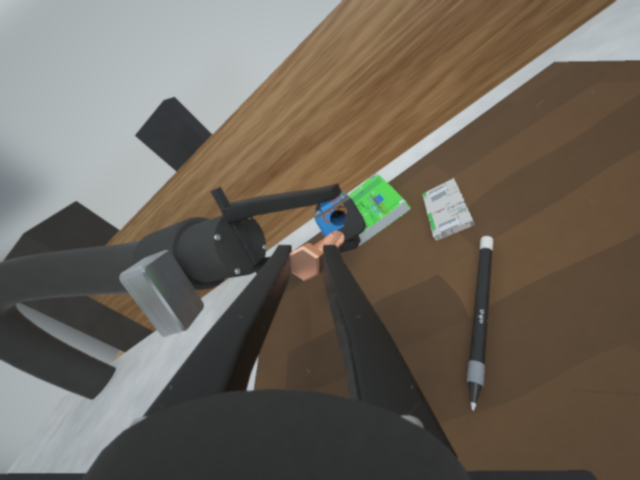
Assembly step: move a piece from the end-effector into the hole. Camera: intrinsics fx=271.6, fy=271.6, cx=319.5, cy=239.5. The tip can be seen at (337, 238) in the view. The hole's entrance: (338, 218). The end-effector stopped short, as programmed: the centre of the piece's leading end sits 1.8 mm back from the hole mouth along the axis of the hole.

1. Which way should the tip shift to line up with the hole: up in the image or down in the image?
up
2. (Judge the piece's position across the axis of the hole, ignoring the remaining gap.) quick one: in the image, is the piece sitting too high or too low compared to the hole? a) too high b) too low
b
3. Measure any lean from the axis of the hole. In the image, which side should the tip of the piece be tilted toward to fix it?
Left
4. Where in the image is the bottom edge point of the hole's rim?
(337, 226)
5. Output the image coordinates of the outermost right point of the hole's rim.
(346, 218)
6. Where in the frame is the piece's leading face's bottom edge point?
(337, 244)
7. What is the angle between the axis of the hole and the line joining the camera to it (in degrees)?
11°
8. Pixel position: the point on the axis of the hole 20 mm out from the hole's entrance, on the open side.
(340, 224)
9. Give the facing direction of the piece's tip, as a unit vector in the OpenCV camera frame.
[0.36, -0.24, 0.90]
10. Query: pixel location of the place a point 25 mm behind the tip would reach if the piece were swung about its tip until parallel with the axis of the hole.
(340, 248)
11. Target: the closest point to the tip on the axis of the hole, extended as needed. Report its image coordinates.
(338, 218)
